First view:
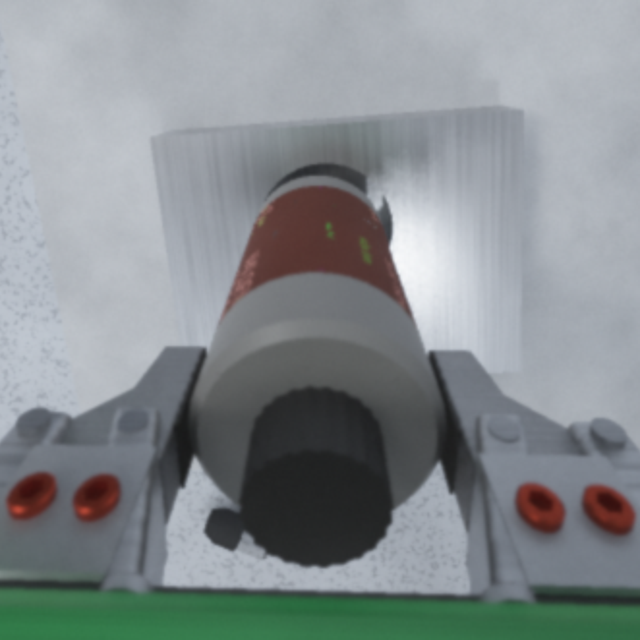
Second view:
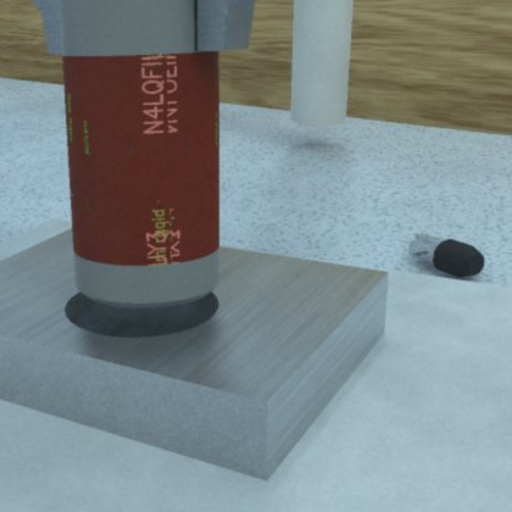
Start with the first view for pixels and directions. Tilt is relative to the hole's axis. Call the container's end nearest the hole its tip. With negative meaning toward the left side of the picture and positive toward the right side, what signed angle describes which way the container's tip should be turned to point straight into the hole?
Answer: +2°
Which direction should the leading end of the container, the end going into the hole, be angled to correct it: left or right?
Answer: right
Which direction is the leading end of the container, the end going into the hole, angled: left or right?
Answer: left
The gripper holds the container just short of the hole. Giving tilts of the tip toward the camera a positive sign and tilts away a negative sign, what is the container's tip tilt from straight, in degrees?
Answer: +4°
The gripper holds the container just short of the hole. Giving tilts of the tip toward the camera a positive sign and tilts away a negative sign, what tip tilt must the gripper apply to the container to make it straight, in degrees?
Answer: -4°
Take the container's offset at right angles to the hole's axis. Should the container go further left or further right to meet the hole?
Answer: right
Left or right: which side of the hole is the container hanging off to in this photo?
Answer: left
